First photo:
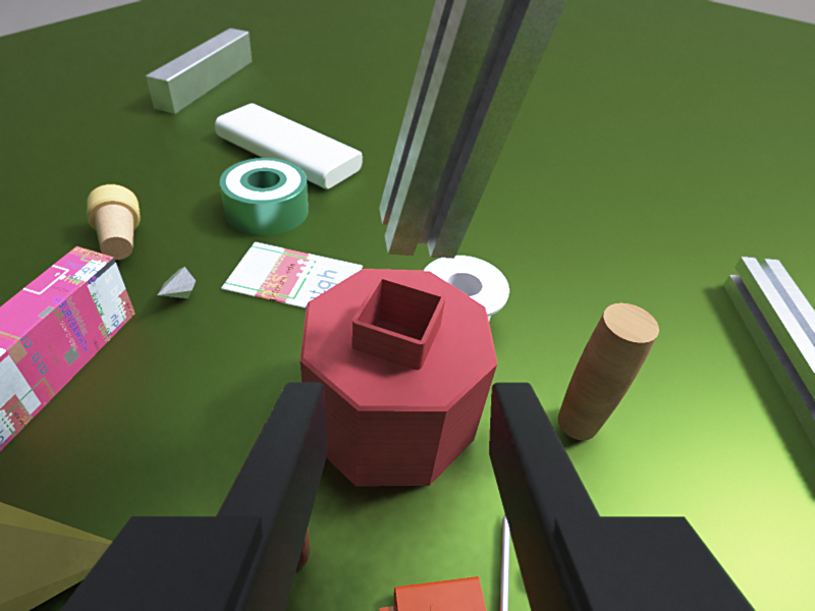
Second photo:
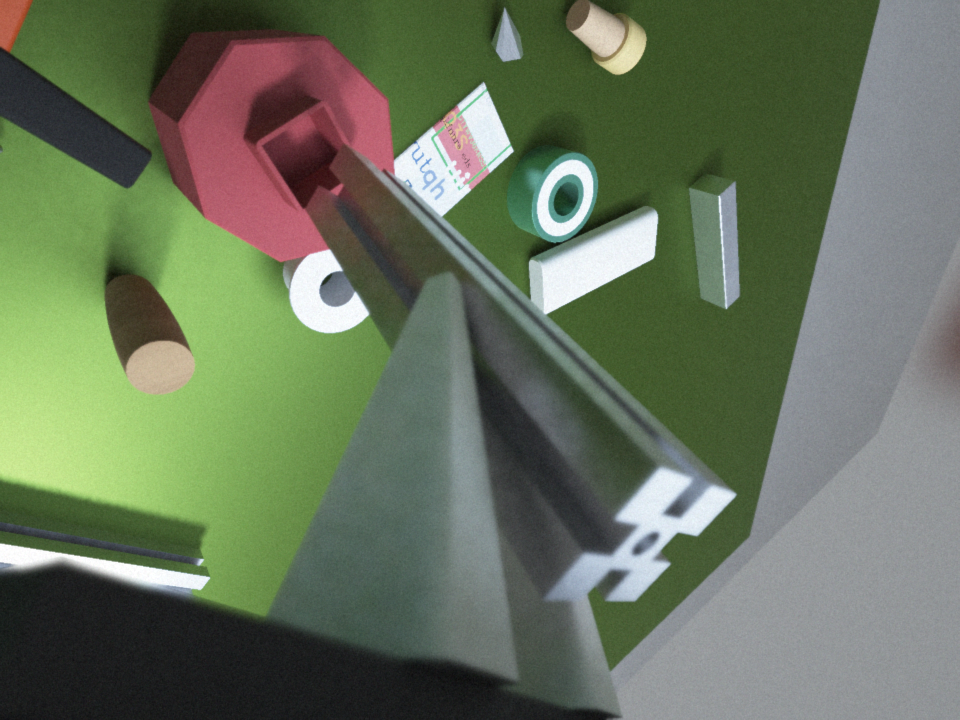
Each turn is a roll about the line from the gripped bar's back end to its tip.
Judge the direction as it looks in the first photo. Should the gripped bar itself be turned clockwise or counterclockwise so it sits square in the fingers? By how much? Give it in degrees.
Clockwise, 21°
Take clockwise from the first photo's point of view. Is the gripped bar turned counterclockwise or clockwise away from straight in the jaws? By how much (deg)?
Counterclockwise, 21°
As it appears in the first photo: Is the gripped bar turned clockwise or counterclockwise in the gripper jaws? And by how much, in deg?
Counterclockwise, 21°
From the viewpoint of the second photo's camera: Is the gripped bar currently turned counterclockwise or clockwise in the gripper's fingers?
Counterclockwise
